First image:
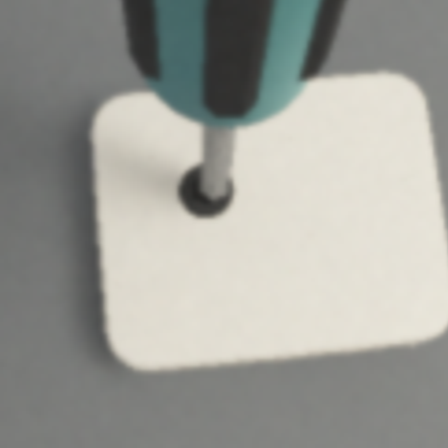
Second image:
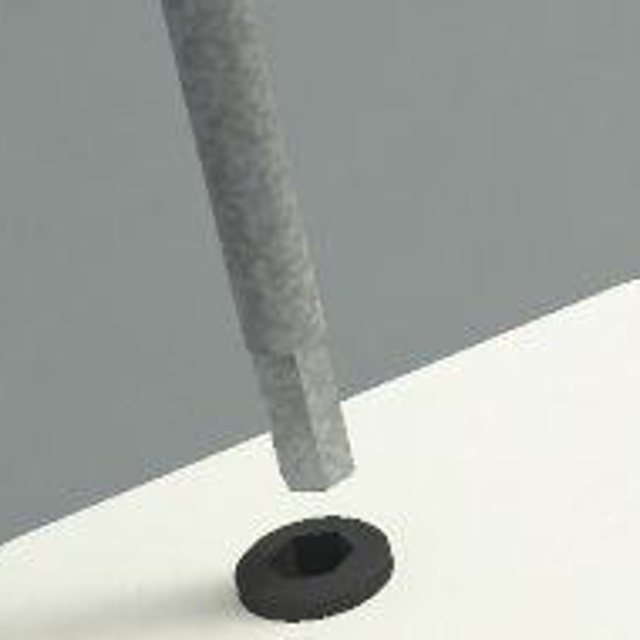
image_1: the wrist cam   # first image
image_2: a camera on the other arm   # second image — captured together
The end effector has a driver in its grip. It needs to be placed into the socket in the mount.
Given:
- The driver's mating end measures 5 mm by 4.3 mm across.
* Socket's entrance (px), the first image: x=206, y=189
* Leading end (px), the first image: x=215, y=186
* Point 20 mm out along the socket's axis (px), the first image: x=208, y=160
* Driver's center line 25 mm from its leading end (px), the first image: x=218, y=142
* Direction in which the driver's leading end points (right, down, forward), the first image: [-0.06, 0.33, 0.94]
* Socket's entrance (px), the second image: x=311, y=555
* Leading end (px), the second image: x=318, y=476
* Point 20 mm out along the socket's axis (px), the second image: x=247, y=279
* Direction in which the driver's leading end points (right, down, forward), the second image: [0.12, 0.87, 0.47]
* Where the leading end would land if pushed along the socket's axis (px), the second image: x=336, y=552
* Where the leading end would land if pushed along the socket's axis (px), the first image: x=214, y=193

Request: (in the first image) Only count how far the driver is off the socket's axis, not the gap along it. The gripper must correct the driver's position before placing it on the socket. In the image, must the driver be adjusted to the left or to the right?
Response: To the left

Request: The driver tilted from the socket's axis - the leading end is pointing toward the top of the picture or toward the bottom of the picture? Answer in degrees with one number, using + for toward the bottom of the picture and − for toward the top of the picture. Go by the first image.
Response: 1

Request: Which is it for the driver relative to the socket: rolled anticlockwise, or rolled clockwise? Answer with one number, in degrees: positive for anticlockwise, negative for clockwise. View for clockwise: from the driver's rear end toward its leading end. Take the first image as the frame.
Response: -13
